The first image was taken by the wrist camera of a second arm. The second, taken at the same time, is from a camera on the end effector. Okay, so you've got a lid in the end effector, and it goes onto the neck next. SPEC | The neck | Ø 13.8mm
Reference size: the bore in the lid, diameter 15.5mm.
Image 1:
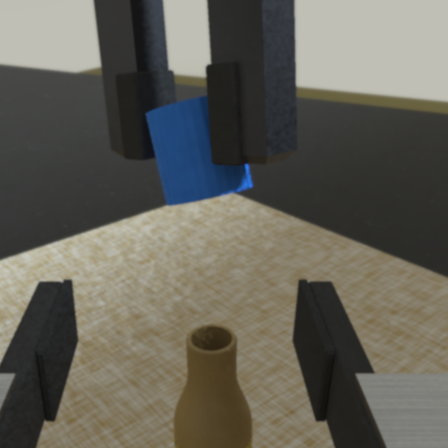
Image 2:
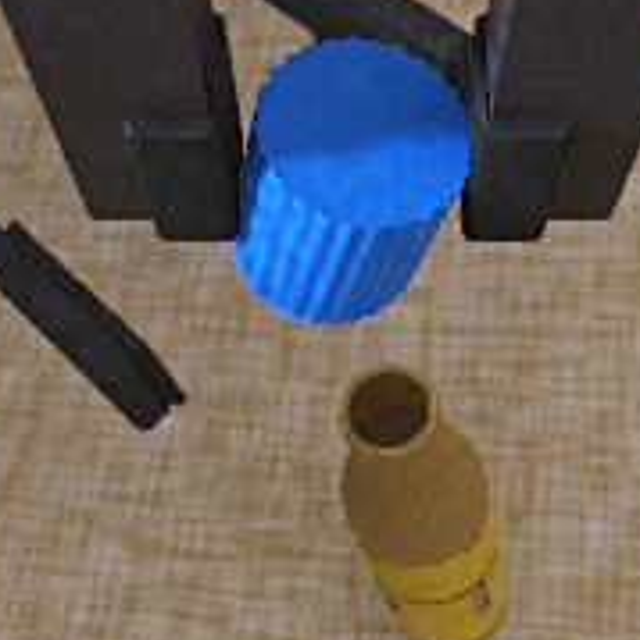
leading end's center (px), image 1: [209, 195]
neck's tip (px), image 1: [211, 338]
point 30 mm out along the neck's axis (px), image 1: [209, 238]
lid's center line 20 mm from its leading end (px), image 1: [190, 109]
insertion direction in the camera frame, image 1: [0.04, 0.88, 0.48]
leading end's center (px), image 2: [324, 237]
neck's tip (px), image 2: [388, 409]
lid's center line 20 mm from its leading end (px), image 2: [363, 136]
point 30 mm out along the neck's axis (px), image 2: [353, 300]
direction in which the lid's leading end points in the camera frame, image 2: [-0.19, 0.42, 0.89]
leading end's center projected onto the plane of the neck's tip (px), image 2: [379, 402]
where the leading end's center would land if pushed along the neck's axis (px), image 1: [211, 341]

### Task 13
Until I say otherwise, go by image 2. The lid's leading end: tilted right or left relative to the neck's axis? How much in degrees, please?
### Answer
left, 18 degrees

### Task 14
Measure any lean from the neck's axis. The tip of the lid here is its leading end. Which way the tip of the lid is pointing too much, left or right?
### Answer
It points too much to the left.

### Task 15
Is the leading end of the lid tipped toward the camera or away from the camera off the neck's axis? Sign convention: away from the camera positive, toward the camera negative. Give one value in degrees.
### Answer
11

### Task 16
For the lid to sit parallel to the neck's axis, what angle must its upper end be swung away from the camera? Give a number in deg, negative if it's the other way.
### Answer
11

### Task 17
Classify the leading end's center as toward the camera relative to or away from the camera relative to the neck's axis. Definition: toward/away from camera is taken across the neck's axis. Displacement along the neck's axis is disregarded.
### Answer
away

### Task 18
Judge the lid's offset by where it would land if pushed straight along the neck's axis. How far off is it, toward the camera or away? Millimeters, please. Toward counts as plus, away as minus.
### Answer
-1.3 mm

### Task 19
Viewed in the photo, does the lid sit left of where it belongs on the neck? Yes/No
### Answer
Yes
